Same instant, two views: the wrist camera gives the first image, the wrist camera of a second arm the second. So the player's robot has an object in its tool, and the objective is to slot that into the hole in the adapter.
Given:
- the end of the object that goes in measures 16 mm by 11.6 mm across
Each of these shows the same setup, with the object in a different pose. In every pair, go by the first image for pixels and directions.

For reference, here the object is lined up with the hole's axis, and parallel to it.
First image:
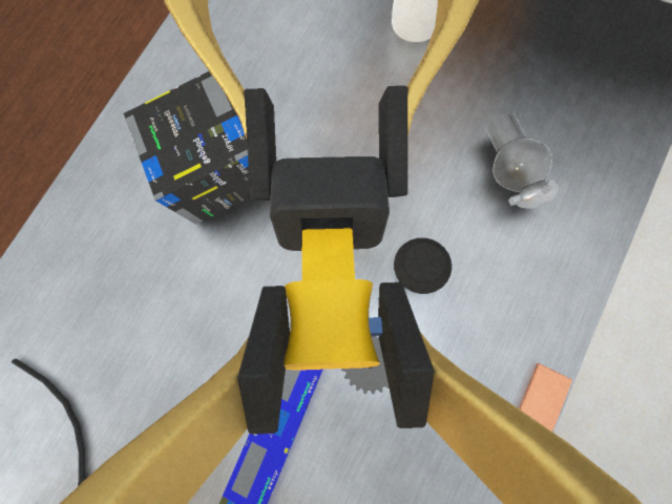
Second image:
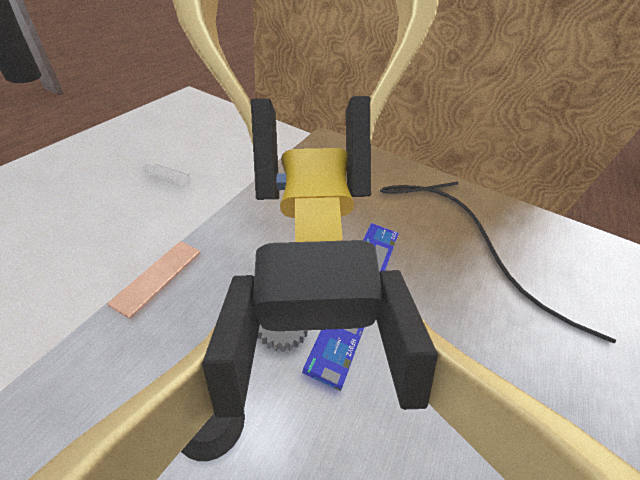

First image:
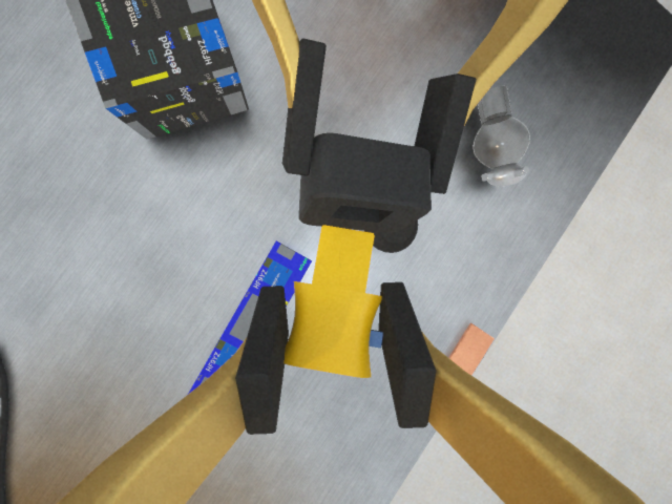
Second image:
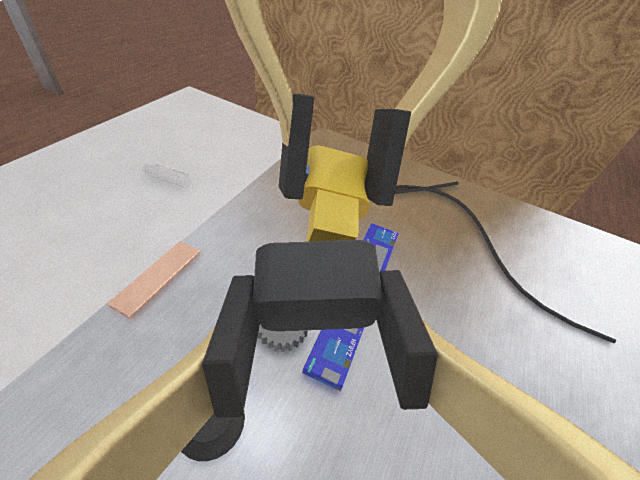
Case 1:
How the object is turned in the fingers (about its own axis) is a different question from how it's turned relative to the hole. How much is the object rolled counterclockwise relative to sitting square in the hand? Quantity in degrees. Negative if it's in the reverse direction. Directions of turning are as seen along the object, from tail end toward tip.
1
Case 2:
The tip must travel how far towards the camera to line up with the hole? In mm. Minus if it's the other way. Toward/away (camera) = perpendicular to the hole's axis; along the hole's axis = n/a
-1.4
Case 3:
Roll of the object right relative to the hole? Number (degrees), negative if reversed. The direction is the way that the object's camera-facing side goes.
-14
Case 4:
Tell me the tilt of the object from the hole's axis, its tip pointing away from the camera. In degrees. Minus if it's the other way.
-4

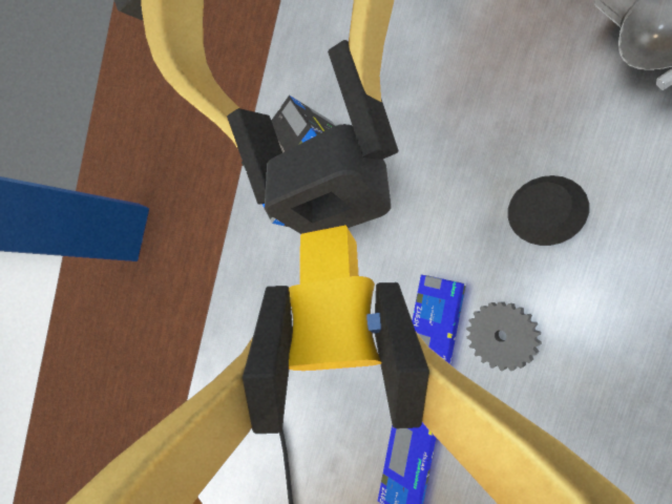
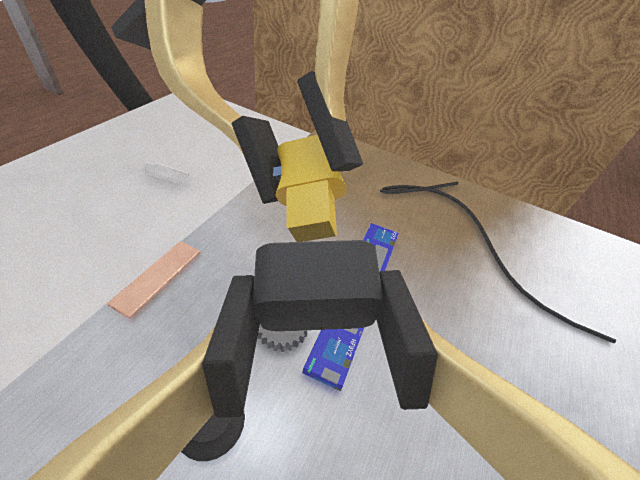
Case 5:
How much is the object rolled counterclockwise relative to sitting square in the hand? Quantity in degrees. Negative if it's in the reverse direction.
19
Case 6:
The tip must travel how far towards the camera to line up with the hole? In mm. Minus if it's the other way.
-0.2
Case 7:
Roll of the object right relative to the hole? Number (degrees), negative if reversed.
15
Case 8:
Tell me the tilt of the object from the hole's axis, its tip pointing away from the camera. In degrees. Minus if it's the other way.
0

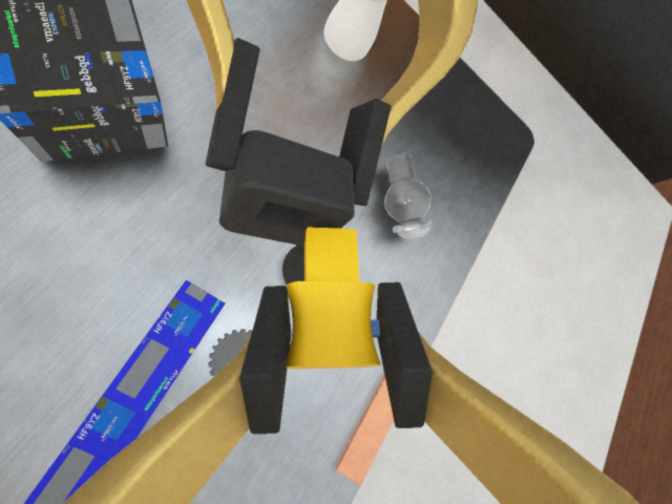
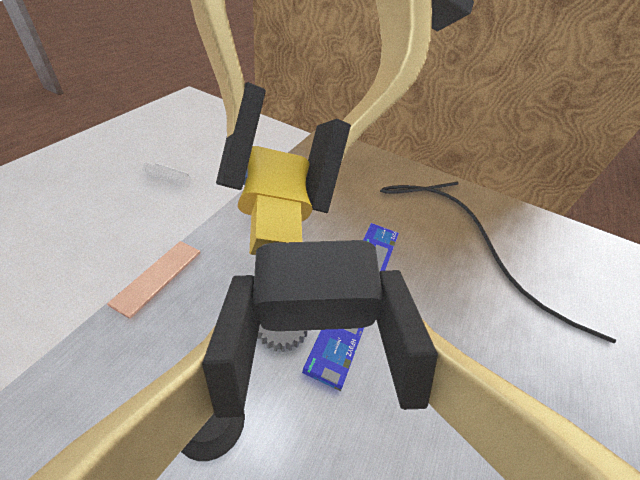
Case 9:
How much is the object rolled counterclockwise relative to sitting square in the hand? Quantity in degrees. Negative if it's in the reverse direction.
-7
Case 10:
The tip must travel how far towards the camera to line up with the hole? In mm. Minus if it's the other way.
5.3
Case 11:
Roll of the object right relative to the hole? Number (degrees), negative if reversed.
-20
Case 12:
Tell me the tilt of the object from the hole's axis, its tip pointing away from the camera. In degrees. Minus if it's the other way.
-3

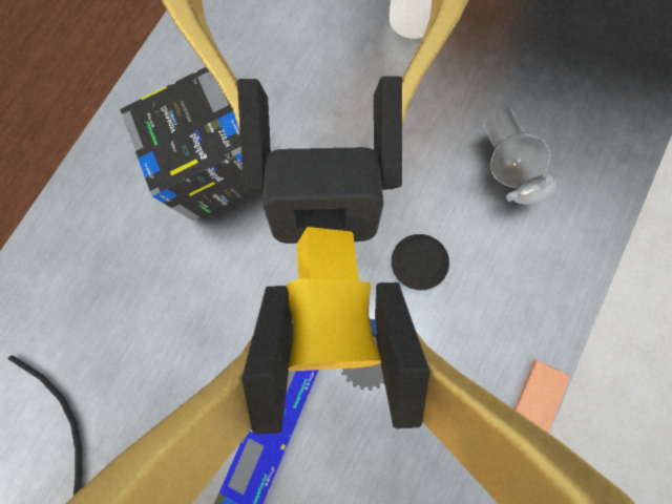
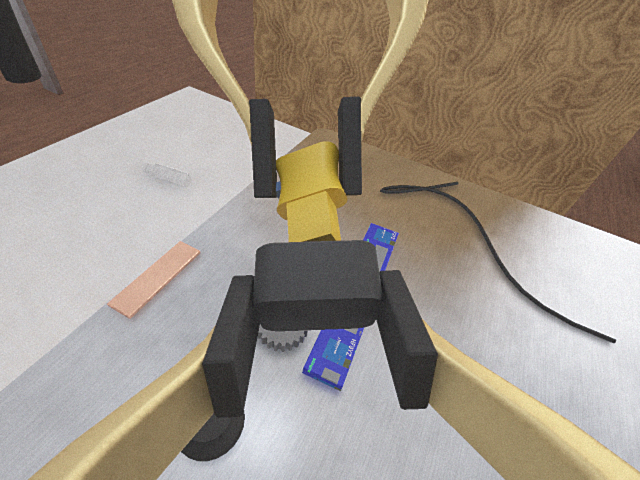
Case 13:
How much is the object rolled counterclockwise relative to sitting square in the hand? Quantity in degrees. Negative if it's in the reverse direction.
-21
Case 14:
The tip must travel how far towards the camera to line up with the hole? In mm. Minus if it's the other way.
1.7
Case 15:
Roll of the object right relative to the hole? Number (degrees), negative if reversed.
21
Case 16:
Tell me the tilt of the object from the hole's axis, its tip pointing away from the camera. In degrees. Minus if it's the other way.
0

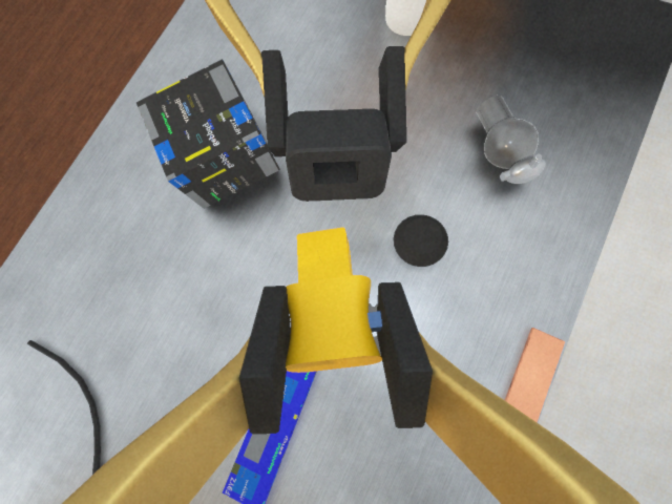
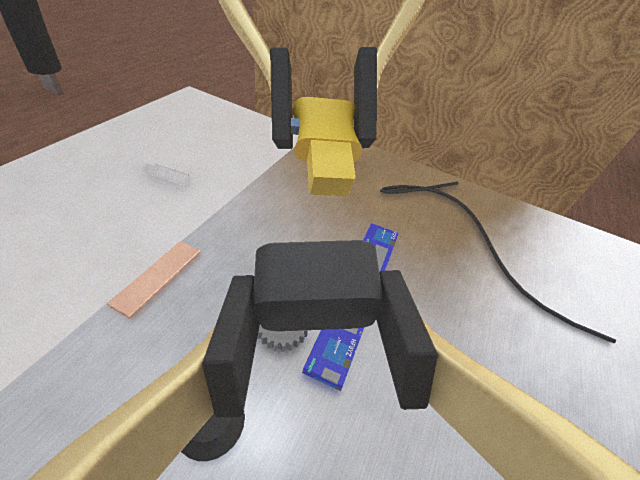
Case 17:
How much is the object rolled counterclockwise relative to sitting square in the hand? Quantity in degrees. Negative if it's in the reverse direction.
9
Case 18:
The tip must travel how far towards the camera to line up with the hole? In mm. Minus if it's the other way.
-2.1
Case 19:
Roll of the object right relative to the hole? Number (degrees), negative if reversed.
-9
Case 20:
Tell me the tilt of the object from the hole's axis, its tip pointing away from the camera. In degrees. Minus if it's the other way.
2
